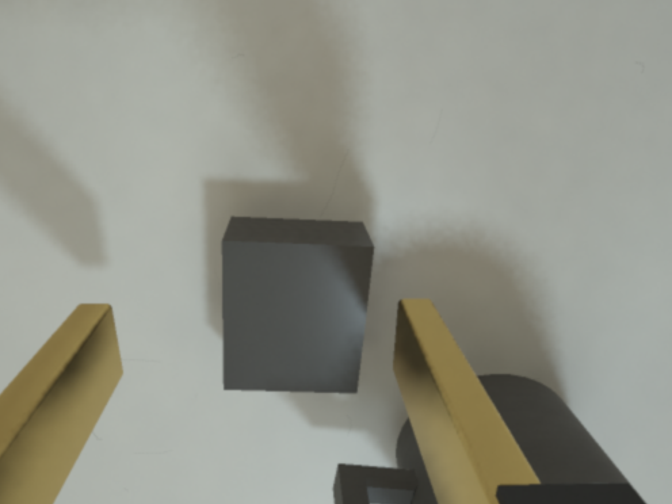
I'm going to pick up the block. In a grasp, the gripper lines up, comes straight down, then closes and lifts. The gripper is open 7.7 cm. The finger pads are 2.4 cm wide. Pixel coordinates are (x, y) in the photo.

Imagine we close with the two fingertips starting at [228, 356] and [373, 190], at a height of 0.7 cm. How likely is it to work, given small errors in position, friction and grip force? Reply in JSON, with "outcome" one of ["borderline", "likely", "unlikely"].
{"outcome": "borderline"}
